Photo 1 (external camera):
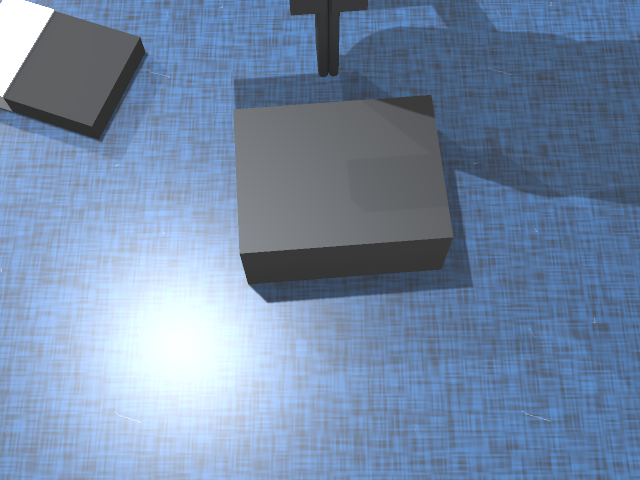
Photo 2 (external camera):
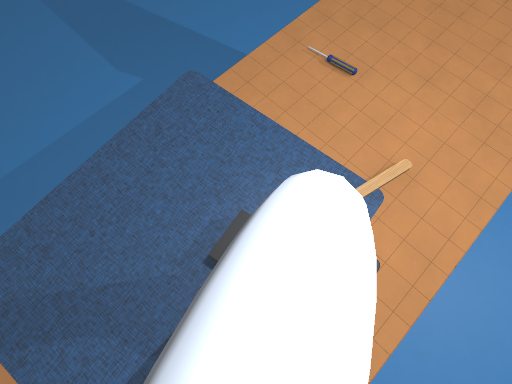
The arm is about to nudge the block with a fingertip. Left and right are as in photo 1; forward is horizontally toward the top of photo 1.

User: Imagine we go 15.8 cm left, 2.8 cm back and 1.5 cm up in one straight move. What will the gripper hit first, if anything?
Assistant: Nothing
